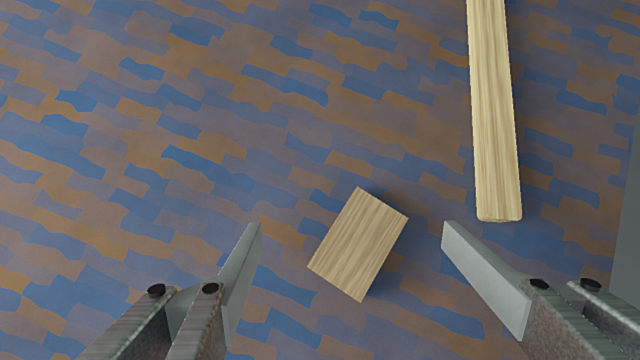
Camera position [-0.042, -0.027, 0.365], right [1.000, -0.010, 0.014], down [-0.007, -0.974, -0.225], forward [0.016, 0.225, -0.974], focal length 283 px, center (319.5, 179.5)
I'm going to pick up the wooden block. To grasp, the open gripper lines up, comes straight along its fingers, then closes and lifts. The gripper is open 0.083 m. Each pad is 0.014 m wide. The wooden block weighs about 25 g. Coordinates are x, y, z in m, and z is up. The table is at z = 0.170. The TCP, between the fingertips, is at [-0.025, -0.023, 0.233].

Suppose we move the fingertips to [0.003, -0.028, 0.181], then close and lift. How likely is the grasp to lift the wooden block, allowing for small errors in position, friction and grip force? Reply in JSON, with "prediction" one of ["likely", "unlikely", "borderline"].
{"prediction": "unlikely"}

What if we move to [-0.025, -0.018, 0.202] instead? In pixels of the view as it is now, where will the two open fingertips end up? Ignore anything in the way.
[272, 228] and [418, 227]
